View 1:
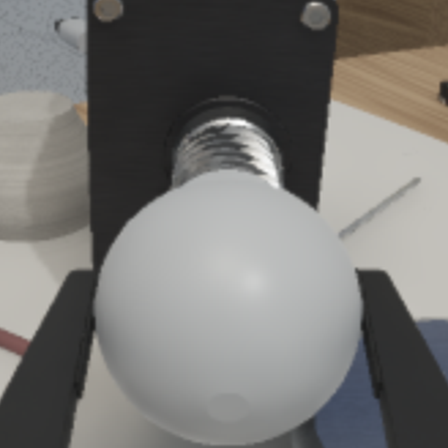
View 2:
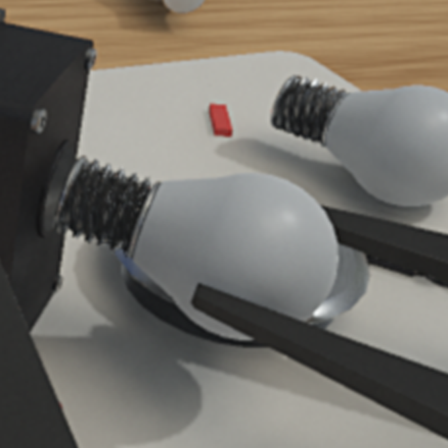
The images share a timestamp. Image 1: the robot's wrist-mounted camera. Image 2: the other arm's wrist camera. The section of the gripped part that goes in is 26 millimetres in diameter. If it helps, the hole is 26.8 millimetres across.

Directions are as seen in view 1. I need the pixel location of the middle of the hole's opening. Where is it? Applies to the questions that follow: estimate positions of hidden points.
(227, 158)
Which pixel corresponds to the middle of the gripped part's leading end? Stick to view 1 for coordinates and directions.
(227, 163)
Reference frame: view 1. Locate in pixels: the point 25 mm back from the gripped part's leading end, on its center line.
(227, 219)
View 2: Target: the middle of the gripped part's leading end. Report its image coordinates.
(68, 192)
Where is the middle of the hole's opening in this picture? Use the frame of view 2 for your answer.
(58, 190)
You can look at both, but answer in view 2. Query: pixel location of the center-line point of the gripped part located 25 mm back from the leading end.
(145, 220)
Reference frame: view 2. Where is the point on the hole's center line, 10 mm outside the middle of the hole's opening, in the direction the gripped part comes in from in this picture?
(89, 198)
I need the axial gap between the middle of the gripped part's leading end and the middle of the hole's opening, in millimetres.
3.0 mm
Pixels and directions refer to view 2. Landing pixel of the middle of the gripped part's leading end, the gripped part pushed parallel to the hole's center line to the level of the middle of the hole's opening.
(58, 190)
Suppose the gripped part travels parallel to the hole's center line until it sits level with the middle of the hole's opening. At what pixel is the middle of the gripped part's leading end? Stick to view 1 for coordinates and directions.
(227, 158)
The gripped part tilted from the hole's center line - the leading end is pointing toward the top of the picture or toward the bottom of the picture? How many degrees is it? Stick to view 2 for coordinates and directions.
Up, 5 degrees
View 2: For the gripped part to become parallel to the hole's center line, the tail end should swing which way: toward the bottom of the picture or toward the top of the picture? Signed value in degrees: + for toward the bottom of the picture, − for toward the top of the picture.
-5
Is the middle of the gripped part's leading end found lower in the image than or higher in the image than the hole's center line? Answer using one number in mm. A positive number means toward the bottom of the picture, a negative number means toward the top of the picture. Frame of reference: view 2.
0.0
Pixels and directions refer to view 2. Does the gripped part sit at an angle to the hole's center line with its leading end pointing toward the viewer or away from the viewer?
Toward
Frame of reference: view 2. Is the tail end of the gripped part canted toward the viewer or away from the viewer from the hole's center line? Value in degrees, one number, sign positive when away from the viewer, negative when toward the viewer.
3
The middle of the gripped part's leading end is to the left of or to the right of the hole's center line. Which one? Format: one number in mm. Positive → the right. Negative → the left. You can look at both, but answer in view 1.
0.0
